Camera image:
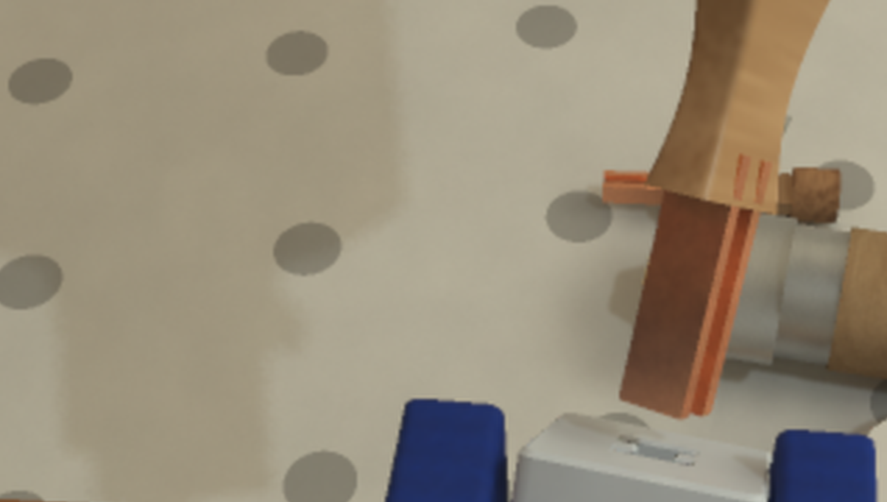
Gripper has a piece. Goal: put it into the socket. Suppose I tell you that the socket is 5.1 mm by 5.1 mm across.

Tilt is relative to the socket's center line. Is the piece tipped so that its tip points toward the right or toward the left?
Its tip points toward the left.

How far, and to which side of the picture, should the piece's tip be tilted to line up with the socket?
3° to the right

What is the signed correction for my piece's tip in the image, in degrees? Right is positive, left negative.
3°
